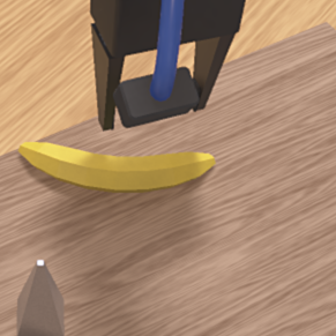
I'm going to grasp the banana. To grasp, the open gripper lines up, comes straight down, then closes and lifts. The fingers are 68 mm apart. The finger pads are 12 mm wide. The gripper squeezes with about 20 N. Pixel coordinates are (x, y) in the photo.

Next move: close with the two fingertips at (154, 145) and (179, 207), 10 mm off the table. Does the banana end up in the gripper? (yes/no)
yes
